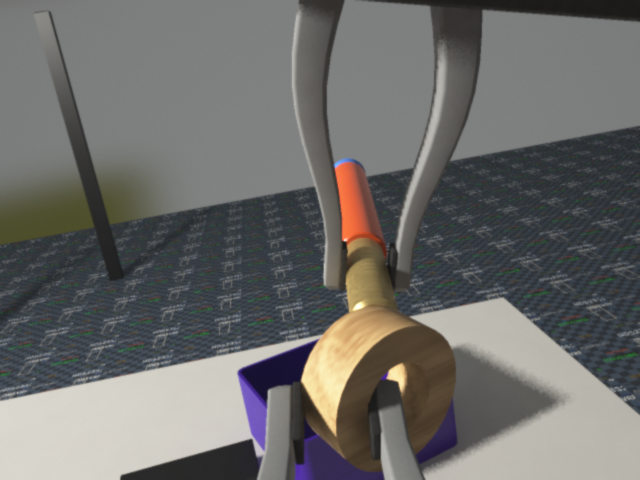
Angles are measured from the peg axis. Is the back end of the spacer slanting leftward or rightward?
It slants rightward.
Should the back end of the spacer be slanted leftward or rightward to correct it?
It should be slanted leftward.
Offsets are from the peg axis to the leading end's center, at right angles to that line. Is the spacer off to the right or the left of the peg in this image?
The left
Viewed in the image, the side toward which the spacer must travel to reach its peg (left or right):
Right
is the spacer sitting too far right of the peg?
no
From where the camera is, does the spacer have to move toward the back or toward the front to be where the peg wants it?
back
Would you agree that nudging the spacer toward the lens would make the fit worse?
Yes
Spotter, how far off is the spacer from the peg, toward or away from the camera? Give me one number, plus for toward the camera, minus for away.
+8.8 mm
